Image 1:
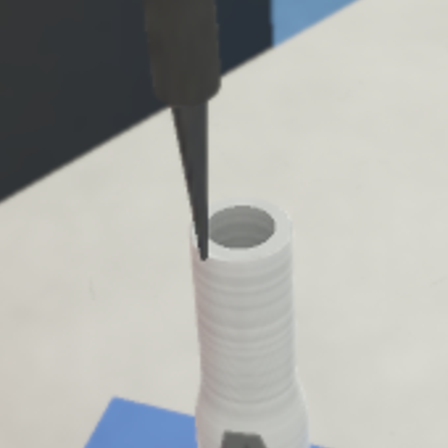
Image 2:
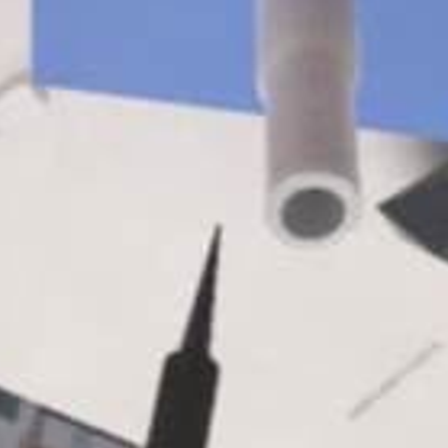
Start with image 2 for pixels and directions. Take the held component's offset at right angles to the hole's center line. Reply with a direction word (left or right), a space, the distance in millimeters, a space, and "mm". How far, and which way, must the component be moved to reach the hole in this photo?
right 16 mm
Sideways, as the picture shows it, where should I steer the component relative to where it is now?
Further right
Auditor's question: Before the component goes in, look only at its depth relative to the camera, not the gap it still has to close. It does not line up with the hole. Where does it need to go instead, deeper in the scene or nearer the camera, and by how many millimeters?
Deeper in the scene, 3 mm
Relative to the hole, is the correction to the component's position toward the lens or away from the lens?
Away from the lens
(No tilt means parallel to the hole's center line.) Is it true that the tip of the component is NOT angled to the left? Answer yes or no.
yes
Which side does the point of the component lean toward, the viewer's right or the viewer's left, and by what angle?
The viewer's right, 6°
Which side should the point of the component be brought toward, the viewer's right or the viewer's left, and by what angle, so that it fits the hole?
The viewer's left, 6°
